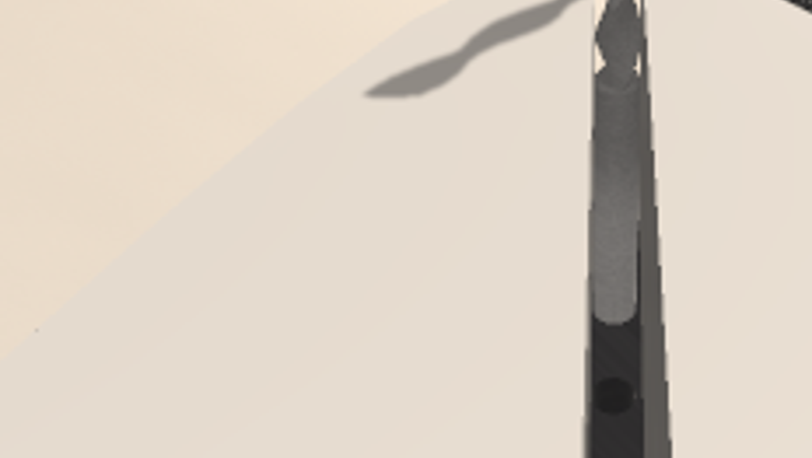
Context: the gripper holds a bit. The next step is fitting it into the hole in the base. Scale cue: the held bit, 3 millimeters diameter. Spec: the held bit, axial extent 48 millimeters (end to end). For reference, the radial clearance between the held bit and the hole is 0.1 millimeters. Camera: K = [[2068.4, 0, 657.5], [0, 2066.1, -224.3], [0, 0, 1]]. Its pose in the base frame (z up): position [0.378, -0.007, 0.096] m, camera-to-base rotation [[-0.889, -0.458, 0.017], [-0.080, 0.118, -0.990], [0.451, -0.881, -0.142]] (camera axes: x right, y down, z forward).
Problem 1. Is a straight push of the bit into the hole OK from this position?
Yes. It's lined up and straight, so guide it straight in.

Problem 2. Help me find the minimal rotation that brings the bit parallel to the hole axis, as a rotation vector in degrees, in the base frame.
[0, 0, 0]
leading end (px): x=614, y=310
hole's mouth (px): x=613, y=395
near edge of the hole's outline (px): x=613, y=413
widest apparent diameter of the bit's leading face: 43 px
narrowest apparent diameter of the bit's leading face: 32 px
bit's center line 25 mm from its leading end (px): x=618, y=33
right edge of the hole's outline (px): x=636, y=395
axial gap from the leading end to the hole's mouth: 8.6 mm
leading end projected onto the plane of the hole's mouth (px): x=613, y=394
